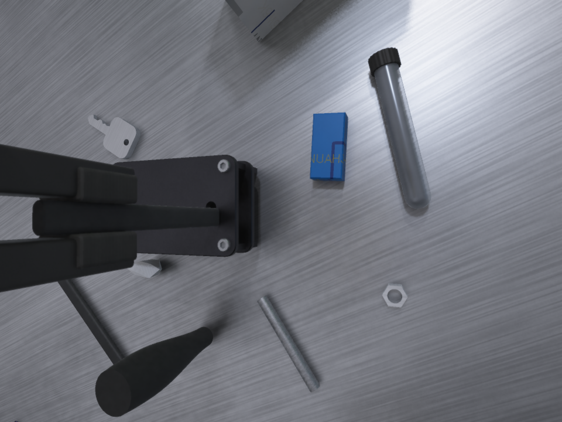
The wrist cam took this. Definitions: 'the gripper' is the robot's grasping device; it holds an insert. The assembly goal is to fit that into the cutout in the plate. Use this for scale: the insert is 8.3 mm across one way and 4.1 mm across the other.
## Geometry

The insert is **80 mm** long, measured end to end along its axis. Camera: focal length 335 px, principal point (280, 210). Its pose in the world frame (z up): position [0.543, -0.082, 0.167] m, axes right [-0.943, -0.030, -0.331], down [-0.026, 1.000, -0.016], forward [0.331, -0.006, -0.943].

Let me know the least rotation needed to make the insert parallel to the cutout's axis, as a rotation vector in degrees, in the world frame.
[0, 0, 0]
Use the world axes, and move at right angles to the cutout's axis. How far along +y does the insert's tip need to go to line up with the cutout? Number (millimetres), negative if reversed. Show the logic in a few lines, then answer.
Move toward the bottom of the picture ≈ -2.5 mm, along [-0.02, 1.00, 0.00]
Move to the far side ≈ 3.2 mm, along [1.00, 0.02, 0.00]
y: -2.5 × 1.0 + 3.2 × 0.02 = -2.4 mm
Final answer: -2.4
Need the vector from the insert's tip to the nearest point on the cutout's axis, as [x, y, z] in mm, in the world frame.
[3.2, -2.4, 0.0]
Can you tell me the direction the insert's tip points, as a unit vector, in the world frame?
[0.00, 0.00, -1.00]
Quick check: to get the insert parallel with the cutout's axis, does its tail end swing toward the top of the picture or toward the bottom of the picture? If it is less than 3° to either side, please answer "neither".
neither
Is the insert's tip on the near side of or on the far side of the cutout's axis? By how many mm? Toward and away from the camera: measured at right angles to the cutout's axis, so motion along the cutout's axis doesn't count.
3.2 mm to the near side
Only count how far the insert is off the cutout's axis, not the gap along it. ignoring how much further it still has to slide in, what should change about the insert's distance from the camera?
make it farther
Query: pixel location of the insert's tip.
(215, 217)
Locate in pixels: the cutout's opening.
(210, 211)
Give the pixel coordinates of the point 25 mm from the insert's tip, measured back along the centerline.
(182, 217)
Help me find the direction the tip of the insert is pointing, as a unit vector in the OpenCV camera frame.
[0.33, 0.02, 0.94]
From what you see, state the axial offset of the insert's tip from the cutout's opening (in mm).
1.2
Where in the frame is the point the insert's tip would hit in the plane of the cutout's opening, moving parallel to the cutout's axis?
(216, 217)
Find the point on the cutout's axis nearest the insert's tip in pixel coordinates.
(209, 211)
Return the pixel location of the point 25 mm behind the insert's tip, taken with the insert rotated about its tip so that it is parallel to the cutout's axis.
(182, 217)
